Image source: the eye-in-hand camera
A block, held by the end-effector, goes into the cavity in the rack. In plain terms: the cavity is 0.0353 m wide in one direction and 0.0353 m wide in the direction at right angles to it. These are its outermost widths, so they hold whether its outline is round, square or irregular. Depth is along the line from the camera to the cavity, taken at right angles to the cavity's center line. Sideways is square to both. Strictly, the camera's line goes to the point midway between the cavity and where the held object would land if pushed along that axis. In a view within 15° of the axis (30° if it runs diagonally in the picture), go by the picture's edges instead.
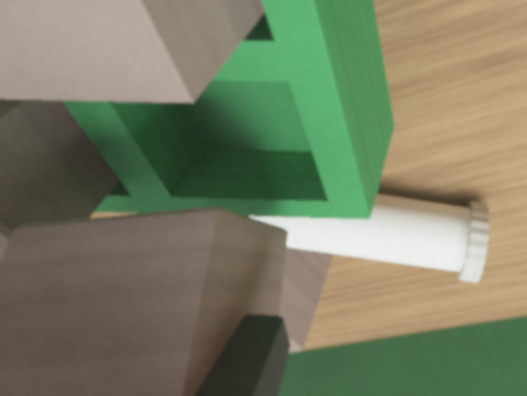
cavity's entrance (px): x=223, y=146
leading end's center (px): x=174, y=226
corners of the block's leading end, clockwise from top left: x=25, y=224, x=216, y=206, x=284, y=227, x=143, y=241
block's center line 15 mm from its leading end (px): x=151, y=326
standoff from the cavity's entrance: 14.4 mm
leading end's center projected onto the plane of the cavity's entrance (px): x=216, y=160
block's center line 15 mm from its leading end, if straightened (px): x=116, y=318
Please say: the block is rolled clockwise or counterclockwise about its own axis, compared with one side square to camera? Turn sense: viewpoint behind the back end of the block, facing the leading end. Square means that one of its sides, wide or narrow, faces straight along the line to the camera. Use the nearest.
counterclockwise
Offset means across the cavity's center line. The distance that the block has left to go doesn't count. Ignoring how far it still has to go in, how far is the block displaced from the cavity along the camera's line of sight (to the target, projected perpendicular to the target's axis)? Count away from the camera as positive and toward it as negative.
+5.3 mm
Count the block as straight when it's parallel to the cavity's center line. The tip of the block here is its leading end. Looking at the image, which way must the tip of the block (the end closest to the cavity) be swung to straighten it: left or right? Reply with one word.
right
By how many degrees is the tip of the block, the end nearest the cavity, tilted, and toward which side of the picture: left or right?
20° to the left
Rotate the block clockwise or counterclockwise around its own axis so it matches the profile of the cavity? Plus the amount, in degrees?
0°
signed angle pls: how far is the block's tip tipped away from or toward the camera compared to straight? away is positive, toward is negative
-16°
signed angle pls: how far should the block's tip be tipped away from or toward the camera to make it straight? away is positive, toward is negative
+16°
